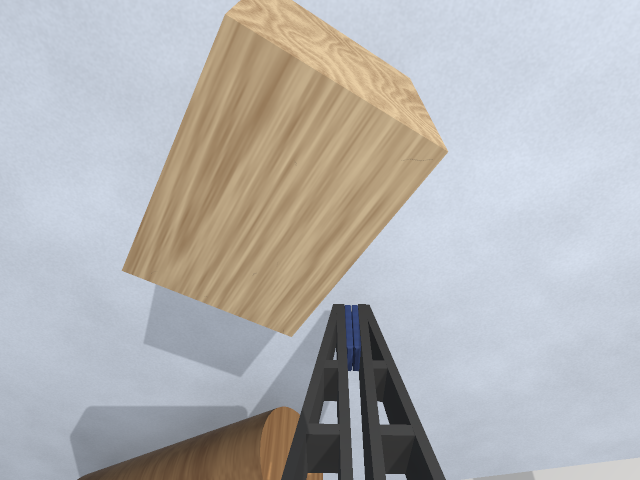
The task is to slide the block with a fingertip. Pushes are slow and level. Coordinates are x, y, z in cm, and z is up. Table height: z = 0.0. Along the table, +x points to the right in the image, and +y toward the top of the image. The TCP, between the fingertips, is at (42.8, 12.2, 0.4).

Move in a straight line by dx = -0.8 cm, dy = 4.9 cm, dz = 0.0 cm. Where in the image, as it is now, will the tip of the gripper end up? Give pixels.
(327, 182)

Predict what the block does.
It slides along with almost no turn.

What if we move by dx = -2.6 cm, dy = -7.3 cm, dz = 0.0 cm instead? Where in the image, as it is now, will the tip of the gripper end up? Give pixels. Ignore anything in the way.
(280, 433)
